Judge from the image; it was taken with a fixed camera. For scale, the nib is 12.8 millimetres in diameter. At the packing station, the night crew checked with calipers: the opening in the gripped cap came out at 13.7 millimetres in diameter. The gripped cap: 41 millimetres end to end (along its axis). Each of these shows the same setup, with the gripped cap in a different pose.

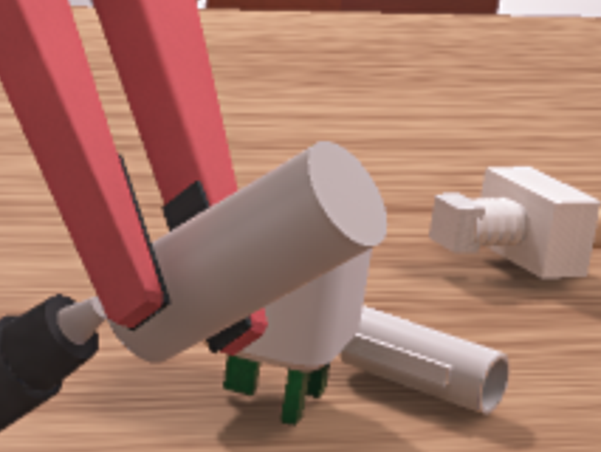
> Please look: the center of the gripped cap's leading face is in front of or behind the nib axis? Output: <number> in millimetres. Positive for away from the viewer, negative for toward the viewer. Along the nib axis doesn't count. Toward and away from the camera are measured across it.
-2.6
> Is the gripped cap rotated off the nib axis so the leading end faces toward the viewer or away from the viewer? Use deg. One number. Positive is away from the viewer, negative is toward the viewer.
2
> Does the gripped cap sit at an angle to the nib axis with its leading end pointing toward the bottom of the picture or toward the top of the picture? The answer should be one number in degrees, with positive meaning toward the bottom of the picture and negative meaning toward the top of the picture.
-3
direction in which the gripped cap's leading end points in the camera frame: [-0.63, 0.45, 0.64]

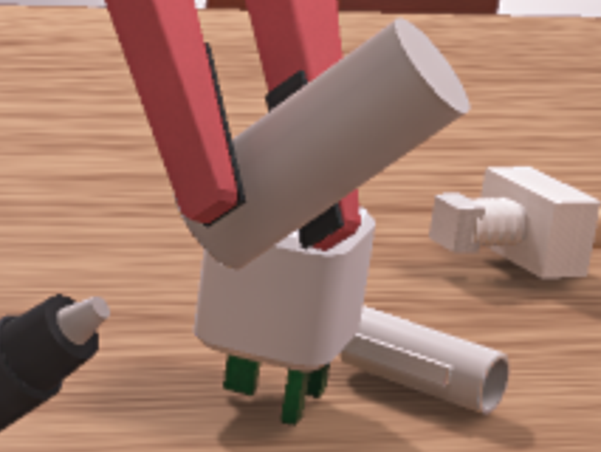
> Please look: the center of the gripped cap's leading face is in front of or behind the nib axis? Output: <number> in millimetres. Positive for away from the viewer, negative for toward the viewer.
3.6
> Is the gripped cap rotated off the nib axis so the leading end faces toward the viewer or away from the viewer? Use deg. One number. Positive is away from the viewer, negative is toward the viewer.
-9
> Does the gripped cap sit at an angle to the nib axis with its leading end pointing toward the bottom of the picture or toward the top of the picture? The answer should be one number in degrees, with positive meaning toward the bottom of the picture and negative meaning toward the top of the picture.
1
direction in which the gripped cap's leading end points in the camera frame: [-0.69, 0.56, 0.47]

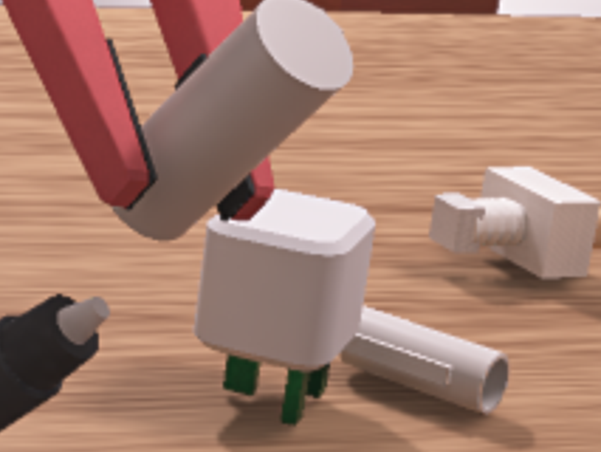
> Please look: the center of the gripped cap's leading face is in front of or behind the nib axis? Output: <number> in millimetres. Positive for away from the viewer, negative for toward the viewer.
7.6
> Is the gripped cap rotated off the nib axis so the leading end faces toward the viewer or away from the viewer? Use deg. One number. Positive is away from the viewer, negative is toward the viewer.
10
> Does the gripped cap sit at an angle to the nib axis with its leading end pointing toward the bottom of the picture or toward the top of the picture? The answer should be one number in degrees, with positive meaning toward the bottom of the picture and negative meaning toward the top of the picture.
6
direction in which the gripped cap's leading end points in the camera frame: [-0.44, 0.54, 0.72]

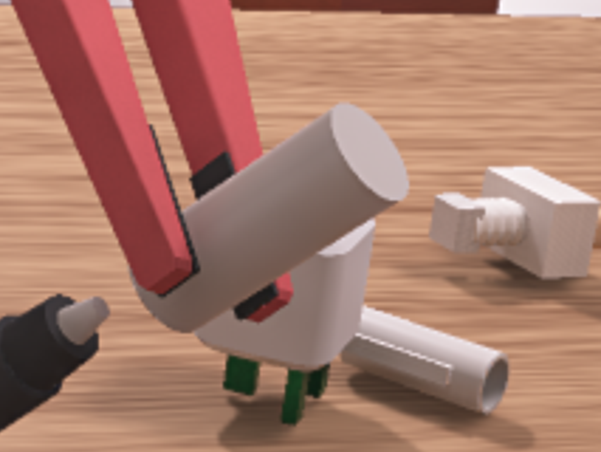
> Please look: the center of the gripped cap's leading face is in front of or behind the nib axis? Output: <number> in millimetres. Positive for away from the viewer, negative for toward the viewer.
6.2
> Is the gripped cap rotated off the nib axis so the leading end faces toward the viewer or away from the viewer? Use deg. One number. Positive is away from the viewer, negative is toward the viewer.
-1
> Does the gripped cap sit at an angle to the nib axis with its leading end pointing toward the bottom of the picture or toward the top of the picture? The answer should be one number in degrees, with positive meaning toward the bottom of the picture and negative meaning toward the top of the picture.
-1
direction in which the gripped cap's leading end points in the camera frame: [-0.63, 0.51, 0.59]
